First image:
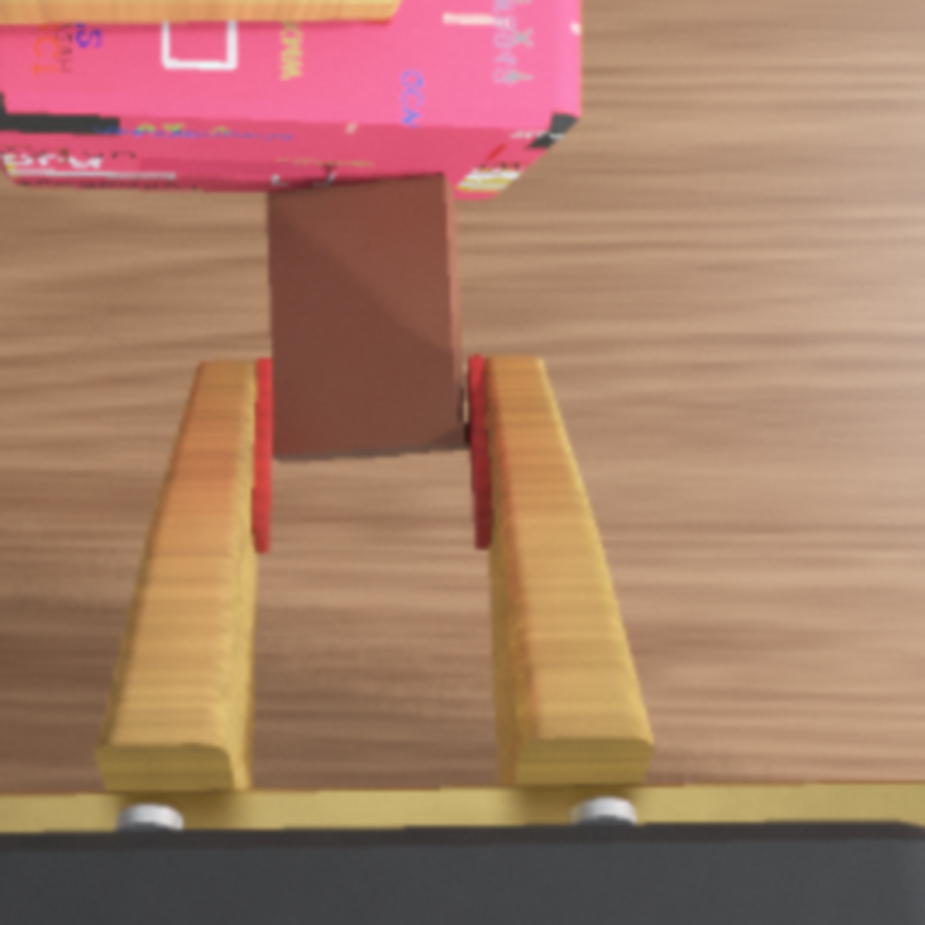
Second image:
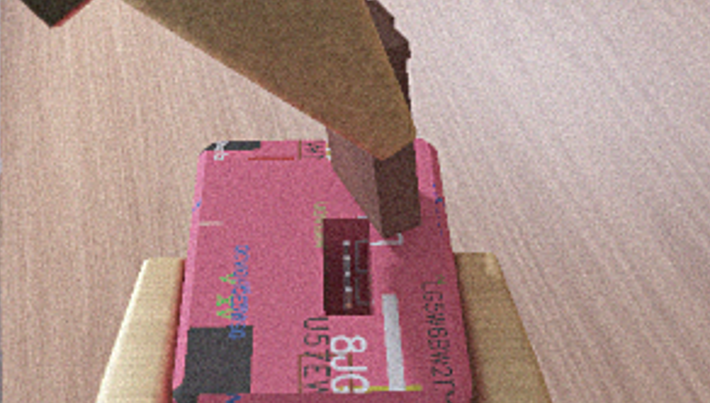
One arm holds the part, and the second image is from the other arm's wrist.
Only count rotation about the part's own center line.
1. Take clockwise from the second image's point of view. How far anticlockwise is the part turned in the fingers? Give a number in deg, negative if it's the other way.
12
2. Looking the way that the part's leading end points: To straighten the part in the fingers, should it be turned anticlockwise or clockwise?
Clockwise
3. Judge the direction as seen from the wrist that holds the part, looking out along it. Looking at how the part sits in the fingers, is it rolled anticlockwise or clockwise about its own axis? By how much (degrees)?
12 degrees anticlockwise
